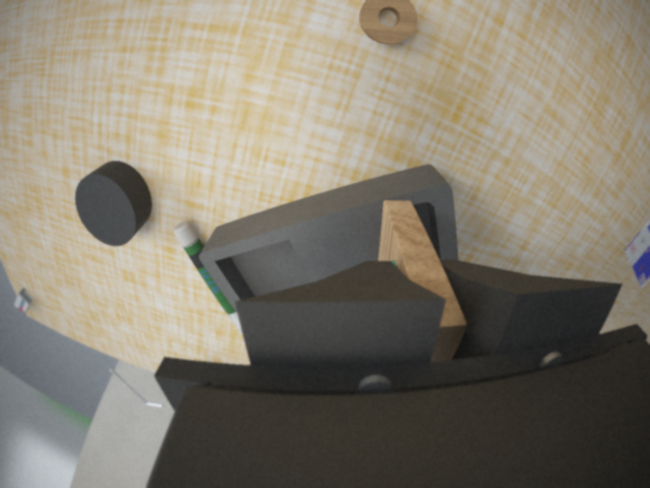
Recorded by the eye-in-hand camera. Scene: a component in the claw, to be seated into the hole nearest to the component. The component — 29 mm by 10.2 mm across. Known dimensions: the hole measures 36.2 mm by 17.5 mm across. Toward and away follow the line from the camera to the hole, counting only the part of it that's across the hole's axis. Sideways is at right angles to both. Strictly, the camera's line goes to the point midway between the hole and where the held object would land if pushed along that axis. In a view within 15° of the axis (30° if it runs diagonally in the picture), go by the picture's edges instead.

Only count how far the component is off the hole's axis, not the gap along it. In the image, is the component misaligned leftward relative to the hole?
Yes
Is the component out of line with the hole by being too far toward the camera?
Yes
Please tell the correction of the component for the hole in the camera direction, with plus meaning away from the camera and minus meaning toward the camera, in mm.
+8.7 mm
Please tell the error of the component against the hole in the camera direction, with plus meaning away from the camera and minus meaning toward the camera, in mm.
-8.7 mm
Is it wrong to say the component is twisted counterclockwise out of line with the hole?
Yes
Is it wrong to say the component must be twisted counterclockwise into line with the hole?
No
